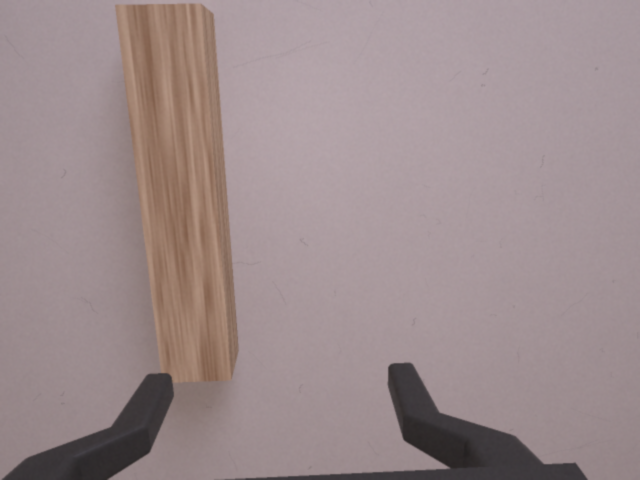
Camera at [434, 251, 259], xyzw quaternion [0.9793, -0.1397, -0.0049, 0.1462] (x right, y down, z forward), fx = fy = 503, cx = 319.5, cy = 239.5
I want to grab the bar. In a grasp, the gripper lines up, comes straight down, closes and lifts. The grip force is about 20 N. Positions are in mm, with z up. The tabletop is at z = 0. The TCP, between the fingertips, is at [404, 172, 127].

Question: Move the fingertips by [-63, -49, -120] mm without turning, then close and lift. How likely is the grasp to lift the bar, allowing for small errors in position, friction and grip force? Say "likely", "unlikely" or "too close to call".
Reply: unlikely

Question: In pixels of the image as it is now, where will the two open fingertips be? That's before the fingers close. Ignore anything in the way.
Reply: [150, 367] and [265, 362]

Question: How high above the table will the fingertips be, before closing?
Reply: 8 mm

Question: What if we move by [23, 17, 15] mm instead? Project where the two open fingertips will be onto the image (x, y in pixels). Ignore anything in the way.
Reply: [220, 342] and [468, 332]

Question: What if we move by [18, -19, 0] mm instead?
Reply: [251, 424] and [459, 414]
